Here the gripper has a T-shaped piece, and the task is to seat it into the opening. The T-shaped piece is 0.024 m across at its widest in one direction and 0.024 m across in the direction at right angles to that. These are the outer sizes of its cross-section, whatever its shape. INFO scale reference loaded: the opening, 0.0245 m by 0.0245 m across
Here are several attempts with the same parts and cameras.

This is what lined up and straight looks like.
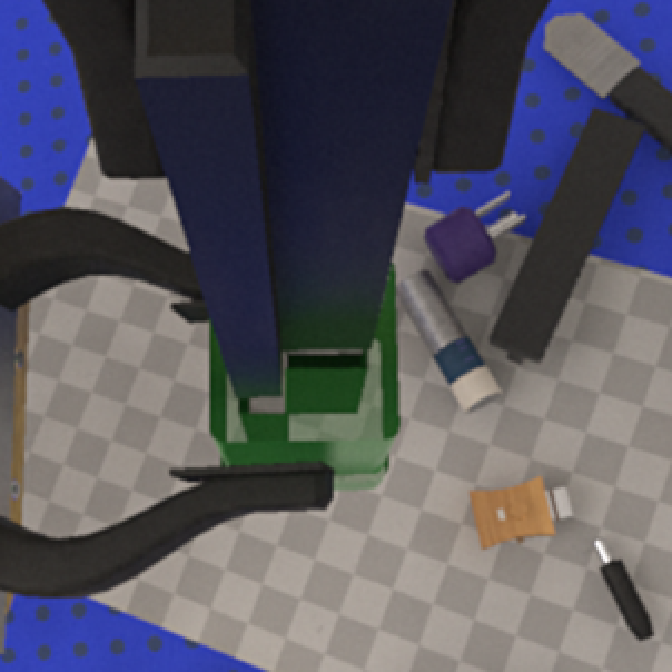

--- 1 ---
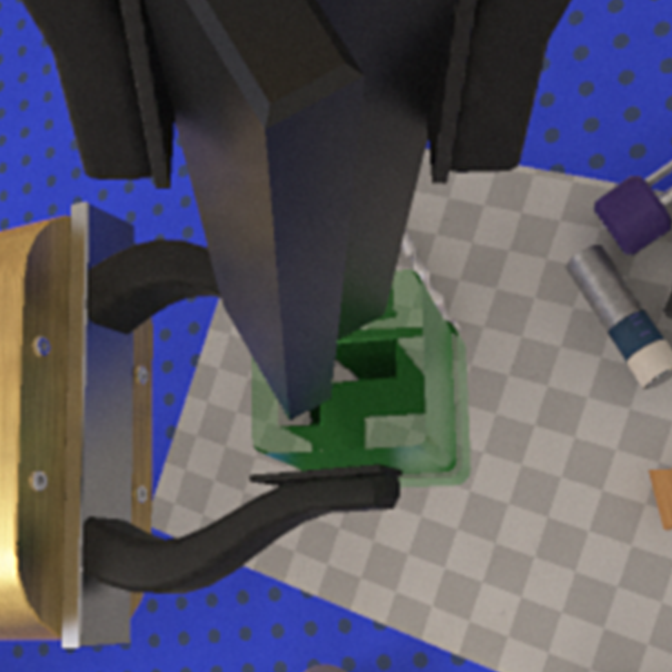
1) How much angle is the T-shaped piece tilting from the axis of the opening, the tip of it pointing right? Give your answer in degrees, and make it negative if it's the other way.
-15
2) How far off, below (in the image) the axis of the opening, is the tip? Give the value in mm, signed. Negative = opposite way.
0
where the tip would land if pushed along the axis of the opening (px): (346, 361)

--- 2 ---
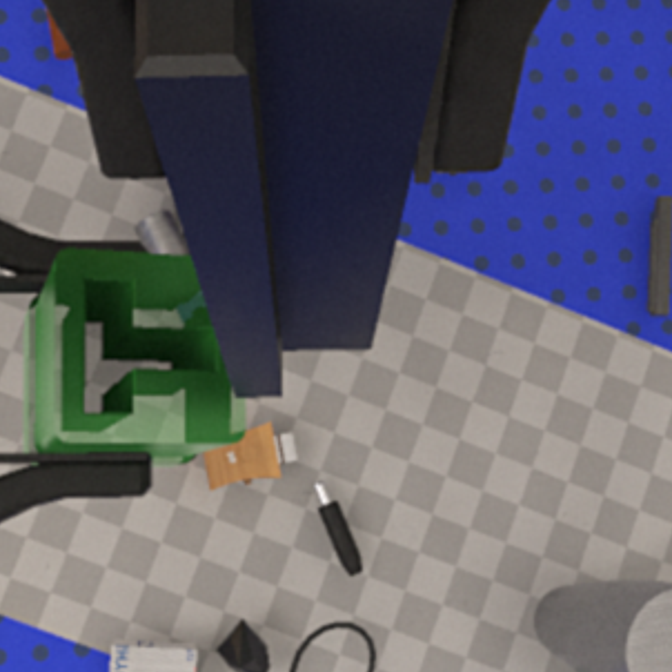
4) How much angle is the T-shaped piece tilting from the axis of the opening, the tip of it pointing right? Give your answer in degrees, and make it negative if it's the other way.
18
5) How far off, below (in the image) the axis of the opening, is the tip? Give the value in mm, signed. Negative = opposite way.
-1
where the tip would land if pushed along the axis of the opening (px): (278, 345)

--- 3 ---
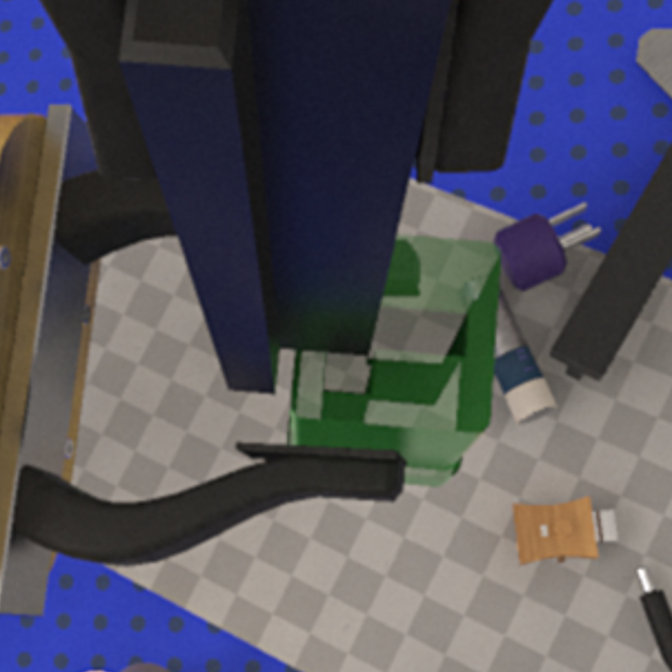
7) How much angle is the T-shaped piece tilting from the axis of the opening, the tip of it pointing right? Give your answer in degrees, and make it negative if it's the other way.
0
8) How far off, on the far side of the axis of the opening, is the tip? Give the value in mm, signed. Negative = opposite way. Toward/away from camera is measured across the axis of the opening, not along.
-3
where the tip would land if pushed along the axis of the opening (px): (303, 334)

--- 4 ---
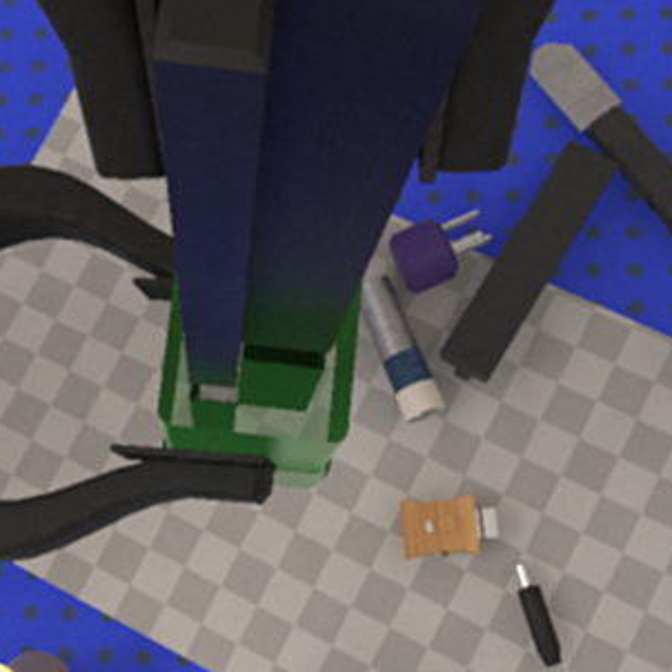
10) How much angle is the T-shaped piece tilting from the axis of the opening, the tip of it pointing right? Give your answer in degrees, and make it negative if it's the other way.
0
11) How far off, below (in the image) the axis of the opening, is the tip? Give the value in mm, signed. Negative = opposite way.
0
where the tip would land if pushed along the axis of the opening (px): (262, 339)

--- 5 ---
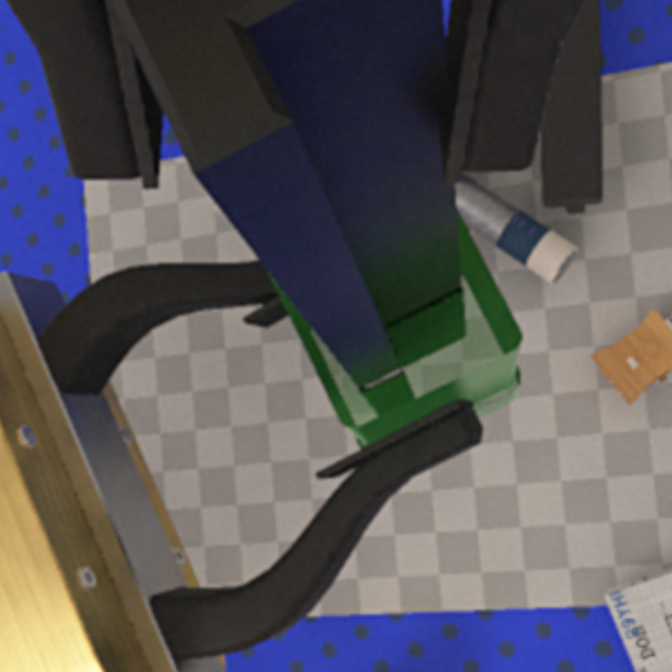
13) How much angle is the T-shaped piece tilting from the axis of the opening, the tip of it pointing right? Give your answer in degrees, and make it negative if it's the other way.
0
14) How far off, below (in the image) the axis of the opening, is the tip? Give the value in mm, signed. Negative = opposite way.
0
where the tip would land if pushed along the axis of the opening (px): (391, 301)

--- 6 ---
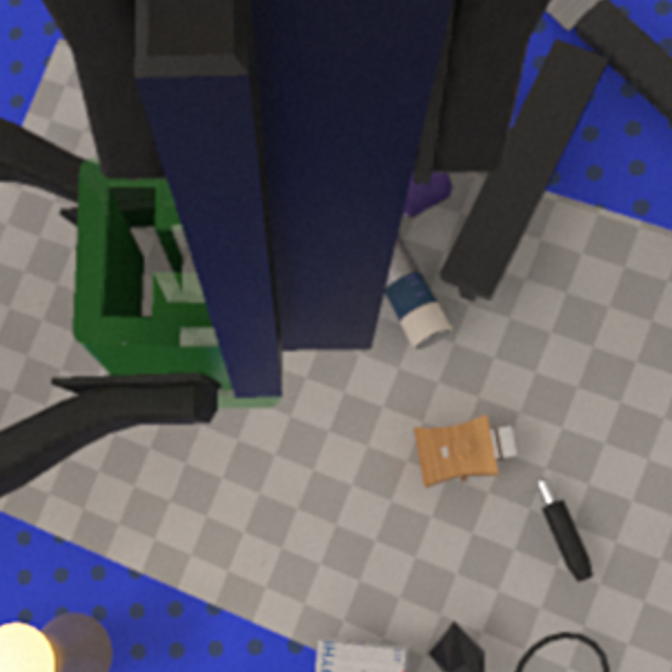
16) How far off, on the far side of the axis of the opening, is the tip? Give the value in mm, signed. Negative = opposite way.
-21
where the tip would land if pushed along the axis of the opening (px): (302, 334)
